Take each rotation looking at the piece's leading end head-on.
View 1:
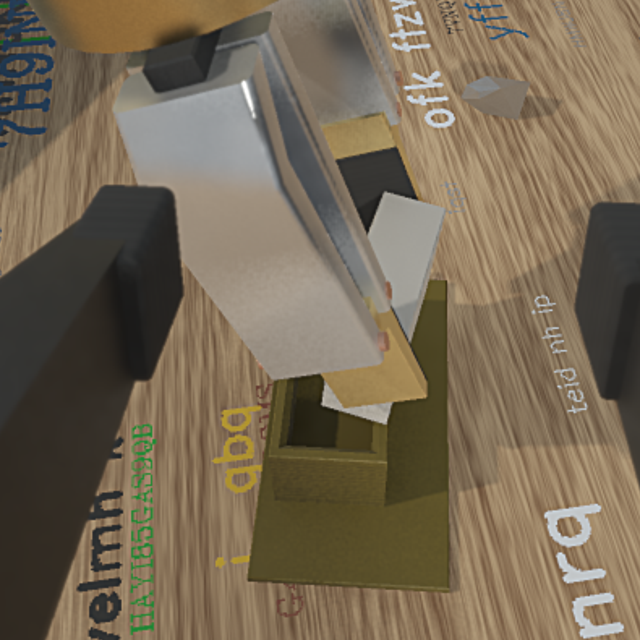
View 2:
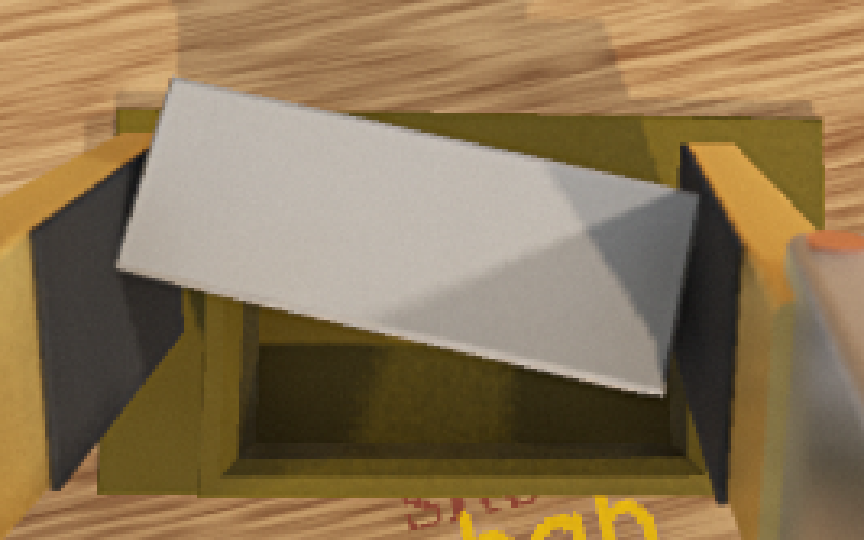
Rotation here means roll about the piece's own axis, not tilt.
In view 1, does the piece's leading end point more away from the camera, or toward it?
Away
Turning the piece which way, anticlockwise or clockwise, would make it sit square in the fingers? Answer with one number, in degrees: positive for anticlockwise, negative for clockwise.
-12
